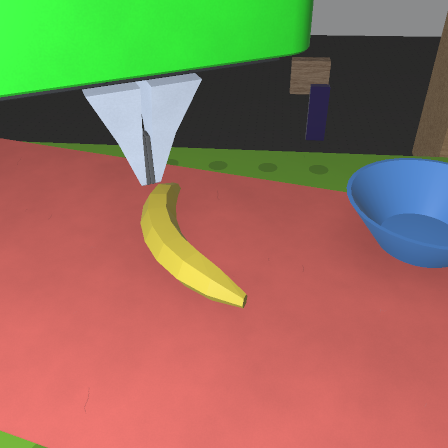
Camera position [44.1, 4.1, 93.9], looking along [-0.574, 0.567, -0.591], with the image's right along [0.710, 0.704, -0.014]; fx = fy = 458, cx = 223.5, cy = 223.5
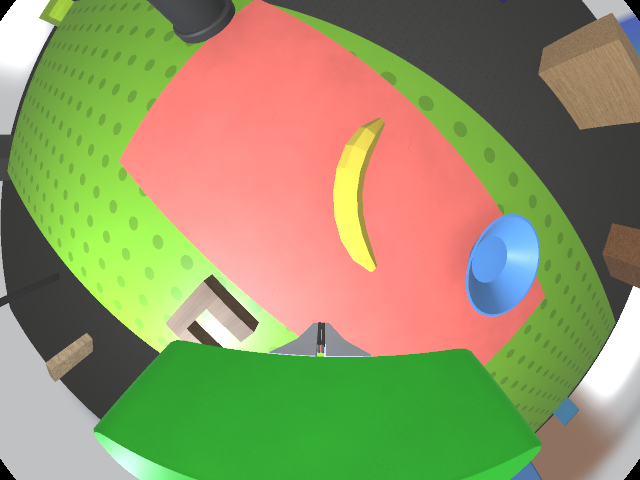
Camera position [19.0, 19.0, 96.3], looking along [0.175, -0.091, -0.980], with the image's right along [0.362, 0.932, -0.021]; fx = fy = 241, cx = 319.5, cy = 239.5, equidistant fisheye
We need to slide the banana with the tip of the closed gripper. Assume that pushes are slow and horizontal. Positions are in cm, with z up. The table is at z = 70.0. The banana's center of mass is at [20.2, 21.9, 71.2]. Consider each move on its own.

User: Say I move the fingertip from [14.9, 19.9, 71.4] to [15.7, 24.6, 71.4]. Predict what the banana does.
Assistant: It slides, and turns clockwise by about 15° (seen from above).

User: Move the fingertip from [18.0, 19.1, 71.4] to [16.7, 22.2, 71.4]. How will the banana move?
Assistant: It slides, and turns clockwise by about 10° (seen from above).

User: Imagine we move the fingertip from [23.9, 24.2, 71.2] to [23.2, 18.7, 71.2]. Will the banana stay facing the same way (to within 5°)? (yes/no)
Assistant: no
